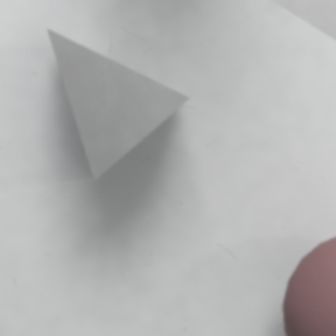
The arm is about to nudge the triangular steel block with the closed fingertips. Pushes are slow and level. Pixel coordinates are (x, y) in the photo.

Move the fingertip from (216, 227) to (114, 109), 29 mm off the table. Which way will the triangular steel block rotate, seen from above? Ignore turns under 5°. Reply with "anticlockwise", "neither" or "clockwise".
neither
